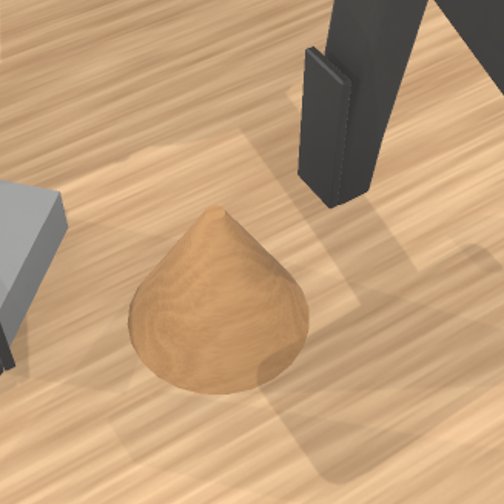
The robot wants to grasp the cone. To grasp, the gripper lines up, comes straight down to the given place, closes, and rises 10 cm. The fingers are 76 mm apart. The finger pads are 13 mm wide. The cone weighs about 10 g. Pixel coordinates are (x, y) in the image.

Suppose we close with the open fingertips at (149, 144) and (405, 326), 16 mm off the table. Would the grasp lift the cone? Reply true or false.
false
